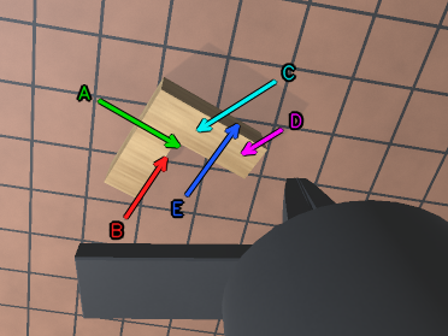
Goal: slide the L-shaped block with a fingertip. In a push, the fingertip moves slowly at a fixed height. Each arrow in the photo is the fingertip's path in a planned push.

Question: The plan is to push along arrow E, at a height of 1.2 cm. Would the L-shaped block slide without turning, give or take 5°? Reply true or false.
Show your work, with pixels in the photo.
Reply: The push goes from (187, 194) to (236, 126).
In the photo, it goes mostly up.
The center of mass is at (178, 137).
The push's line passes right of the center of mass.
Pushing up, right of the center of mass, turns it counterclockwise.
Answer: false
